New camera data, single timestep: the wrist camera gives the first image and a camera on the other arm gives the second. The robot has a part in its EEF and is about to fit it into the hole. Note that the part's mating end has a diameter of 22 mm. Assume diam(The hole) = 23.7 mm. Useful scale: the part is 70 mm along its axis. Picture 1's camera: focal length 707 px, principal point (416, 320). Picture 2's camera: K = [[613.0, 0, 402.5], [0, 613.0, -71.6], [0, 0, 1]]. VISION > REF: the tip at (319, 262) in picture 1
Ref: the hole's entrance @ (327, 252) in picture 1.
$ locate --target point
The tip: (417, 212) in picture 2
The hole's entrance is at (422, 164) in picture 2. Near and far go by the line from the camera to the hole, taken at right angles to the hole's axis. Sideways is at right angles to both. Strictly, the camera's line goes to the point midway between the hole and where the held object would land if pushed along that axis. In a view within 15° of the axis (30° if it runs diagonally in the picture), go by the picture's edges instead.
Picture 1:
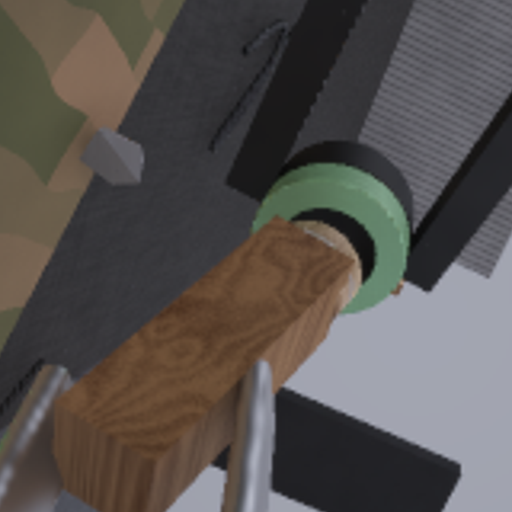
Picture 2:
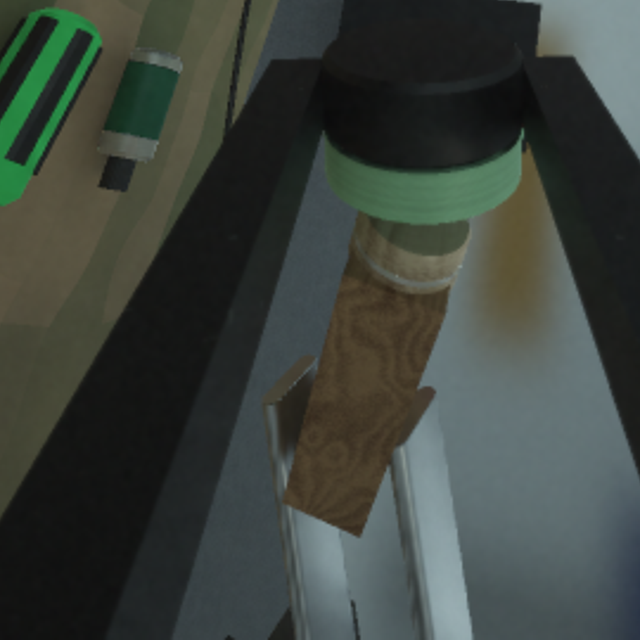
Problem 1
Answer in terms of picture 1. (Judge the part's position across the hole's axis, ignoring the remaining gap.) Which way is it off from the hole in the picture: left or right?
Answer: Left
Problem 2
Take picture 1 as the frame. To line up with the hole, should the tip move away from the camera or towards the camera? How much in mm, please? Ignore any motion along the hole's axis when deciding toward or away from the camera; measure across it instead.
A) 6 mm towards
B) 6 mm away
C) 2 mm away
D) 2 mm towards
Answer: C
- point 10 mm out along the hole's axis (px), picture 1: (319, 275)
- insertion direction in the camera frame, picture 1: [0.09, -0.60, 0.80]
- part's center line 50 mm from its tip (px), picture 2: (357, 400)
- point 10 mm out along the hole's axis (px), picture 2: (423, 212)
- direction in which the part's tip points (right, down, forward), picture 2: [0.25, -0.93, -0.26]
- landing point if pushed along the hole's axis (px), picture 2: (416, 170)
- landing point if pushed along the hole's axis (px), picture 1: (327, 243)
